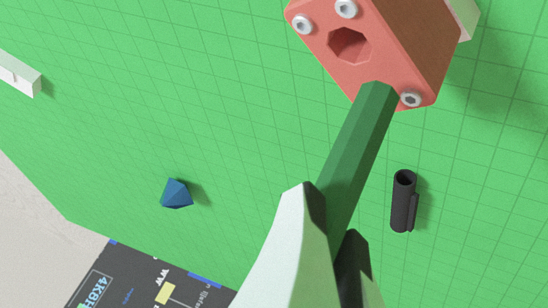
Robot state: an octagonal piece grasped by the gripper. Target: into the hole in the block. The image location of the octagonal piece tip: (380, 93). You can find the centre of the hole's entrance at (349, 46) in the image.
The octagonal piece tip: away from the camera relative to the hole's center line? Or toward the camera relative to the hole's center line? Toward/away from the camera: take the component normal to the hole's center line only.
Away
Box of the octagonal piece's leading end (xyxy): [362, 80, 397, 106]
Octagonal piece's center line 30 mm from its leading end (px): (338, 188)
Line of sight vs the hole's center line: 47°
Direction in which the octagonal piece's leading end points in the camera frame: [0.41, -0.76, 0.50]
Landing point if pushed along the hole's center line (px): (390, 71)
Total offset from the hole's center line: 12.5 mm
